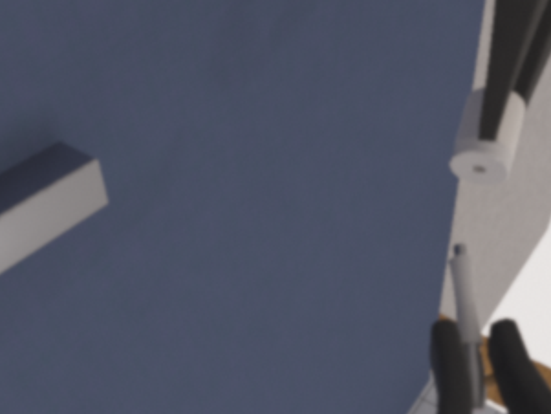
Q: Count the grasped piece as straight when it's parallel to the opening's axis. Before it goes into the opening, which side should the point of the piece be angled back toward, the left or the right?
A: It should be angled back toward the right.

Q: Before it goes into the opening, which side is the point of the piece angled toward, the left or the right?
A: It's angled toward the left.

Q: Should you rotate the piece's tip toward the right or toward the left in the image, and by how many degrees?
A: Toward the right, 18°

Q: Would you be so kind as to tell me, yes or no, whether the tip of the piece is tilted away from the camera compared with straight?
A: Yes
